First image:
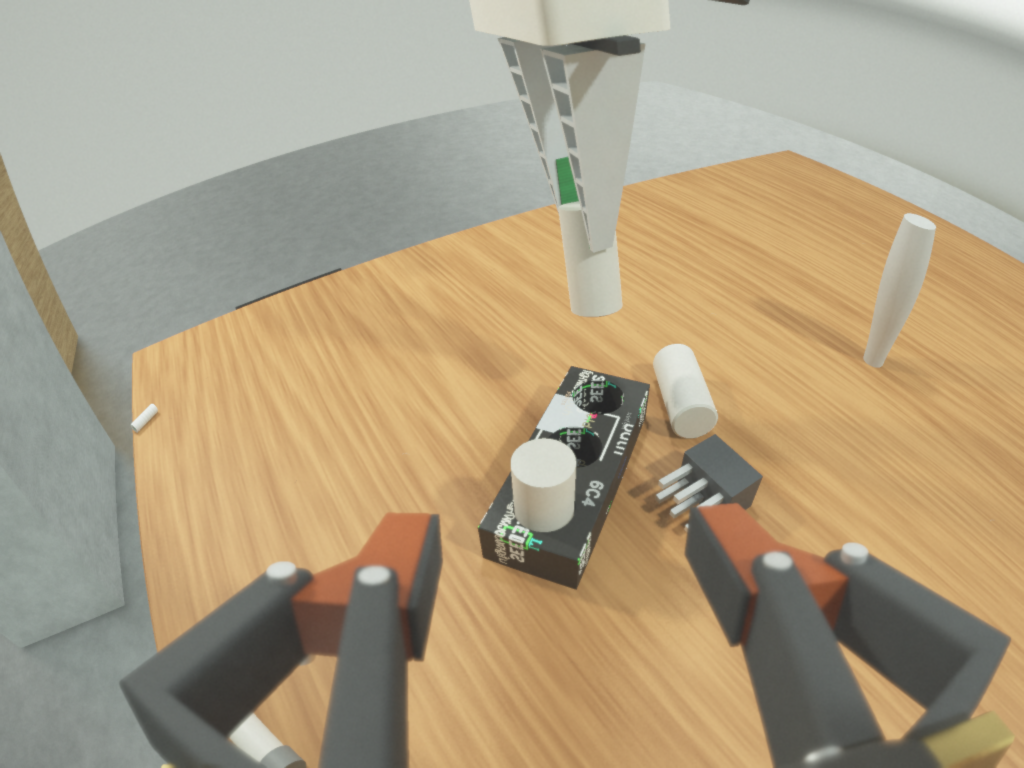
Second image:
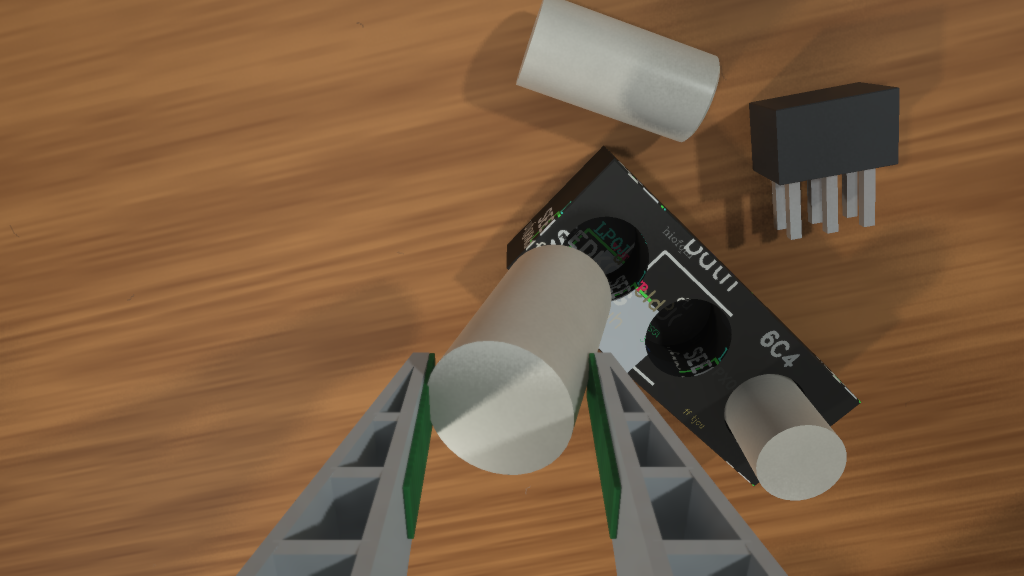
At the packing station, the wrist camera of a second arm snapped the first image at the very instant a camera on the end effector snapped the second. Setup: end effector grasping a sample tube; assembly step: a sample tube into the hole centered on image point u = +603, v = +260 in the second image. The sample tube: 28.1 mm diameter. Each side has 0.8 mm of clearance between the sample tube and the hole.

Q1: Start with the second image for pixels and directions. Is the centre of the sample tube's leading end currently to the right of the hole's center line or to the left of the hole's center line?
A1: Left

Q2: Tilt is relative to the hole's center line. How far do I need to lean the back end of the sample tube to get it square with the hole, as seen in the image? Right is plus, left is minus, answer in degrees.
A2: 14°

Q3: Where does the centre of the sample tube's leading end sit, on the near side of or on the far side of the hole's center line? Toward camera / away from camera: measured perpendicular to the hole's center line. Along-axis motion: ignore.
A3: Near side

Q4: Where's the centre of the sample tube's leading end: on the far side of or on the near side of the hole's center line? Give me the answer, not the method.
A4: Near side
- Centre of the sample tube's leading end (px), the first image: x=596, y=308
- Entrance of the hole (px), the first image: x=598, y=396
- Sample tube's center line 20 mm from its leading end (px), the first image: x=593, y=273
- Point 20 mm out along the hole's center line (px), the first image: x=599, y=369
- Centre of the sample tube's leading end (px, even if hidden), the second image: x=557, y=295
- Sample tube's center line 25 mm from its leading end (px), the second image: x=536, y=335
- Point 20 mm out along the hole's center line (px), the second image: x=612, y=281
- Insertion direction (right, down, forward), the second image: [0.00, -0.35, 0.94]
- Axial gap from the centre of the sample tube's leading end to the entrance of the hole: 46.4 mm
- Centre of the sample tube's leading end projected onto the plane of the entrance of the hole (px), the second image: x=548, y=243
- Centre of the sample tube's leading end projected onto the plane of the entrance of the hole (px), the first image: x=593, y=374
